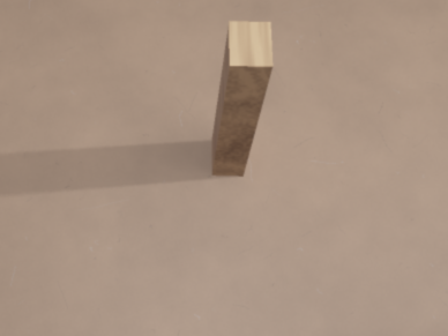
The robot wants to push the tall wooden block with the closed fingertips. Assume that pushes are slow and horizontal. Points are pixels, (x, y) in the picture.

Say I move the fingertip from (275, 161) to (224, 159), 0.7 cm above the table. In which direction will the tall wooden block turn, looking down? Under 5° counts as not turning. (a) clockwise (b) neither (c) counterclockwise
a
